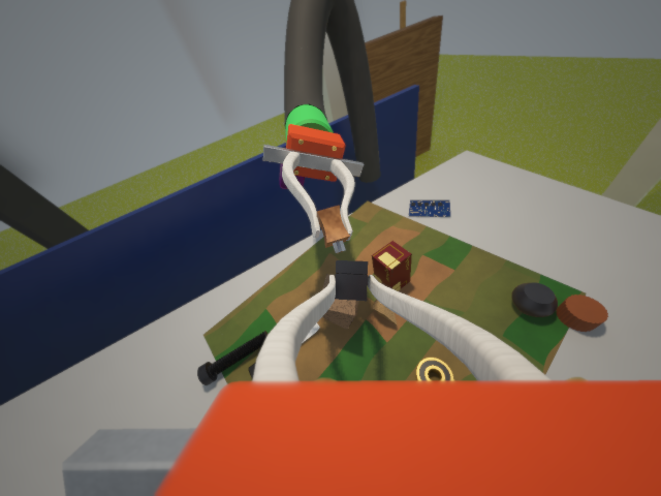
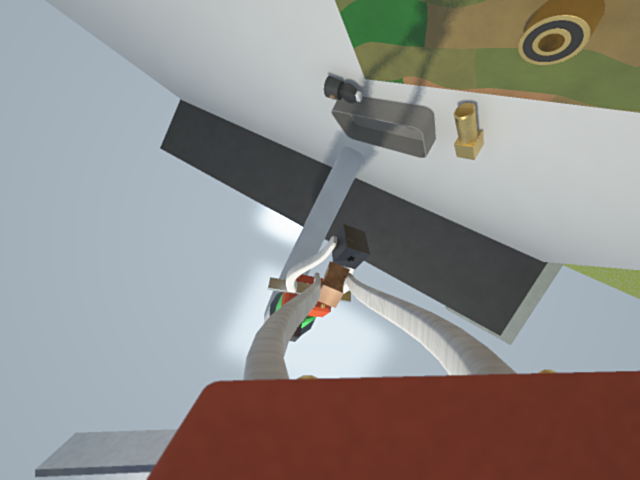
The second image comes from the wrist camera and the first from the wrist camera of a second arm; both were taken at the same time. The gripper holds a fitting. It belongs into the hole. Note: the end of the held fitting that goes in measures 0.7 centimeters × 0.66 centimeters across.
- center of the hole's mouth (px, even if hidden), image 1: x=352, y=261
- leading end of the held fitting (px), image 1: x=340, y=252
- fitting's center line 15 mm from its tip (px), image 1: x=333, y=230
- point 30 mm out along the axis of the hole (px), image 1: x=354, y=217
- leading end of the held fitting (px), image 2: x=338, y=266
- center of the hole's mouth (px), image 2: x=351, y=259
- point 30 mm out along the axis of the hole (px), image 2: x=356, y=295
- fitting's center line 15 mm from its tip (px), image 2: x=333, y=281
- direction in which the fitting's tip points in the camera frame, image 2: [0.30, -0.59, 0.75]
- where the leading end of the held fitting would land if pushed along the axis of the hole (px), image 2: x=338, y=260
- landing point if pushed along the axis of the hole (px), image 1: x=340, y=260
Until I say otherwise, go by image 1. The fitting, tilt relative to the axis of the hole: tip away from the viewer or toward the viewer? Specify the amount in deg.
toward, 1°
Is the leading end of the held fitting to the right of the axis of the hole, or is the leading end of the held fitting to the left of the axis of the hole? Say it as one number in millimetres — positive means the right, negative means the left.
-8.2
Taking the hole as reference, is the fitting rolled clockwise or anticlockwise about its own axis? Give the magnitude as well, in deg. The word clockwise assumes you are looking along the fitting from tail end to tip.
Unclear from this view: somewhere between 6° anticlockwise and 39° anticlockwise. A closer look or another angle would help.
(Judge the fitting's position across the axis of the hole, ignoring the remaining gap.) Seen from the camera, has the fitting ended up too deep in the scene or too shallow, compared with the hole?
Too shallow
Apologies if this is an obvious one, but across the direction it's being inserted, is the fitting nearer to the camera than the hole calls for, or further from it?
nearer
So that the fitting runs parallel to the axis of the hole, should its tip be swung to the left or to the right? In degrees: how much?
left, 21°
